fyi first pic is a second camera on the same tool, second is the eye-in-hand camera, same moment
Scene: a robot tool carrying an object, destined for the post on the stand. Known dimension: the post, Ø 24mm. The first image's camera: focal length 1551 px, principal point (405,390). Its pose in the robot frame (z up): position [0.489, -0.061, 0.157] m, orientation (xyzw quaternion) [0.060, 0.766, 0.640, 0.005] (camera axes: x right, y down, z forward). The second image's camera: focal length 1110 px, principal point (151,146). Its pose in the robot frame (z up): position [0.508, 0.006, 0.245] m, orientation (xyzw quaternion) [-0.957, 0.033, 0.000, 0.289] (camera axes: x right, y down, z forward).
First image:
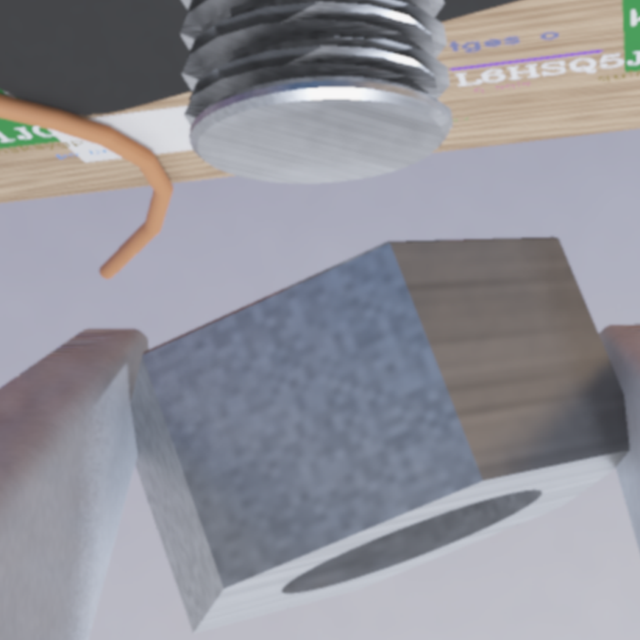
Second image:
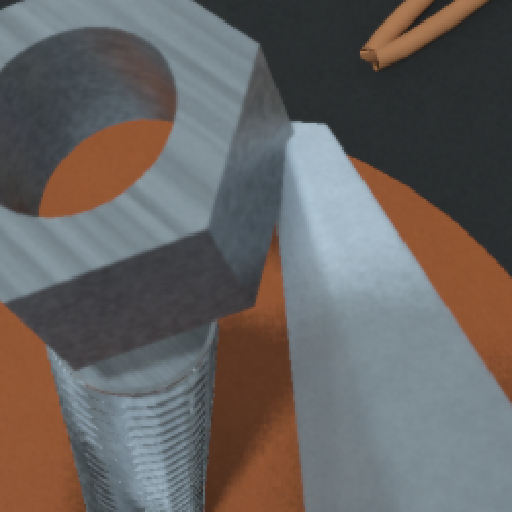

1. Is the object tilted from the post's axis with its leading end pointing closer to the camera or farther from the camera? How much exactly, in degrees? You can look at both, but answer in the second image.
0°
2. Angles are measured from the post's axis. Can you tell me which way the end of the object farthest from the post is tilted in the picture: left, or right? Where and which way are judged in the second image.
Left
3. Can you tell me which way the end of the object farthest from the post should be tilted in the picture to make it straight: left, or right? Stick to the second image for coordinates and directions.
Right
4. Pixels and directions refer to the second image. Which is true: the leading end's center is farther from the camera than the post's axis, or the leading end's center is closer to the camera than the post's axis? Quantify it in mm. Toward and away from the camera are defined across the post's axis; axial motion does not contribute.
farther, 7.2 mm
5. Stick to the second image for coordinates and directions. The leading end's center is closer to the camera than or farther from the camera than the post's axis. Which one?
farther
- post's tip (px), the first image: (320,144)
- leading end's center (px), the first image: (333,334)
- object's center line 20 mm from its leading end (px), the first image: (411,538)
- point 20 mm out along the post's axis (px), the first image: (334,364)
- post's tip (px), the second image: (130,310)
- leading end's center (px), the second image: (129,203)
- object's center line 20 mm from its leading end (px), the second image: (71,119)
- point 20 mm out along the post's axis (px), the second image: (124,237)
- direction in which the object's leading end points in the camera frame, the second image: [0.31, 0.50, 0.81]
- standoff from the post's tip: 15.7 mm
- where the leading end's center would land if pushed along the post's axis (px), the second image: (133,261)
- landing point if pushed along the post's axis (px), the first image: (323,170)
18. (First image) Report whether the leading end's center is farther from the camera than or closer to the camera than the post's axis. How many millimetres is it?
farther, 7.2 mm
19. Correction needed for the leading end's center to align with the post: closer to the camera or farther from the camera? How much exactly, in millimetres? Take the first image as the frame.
closer, 7.2 mm
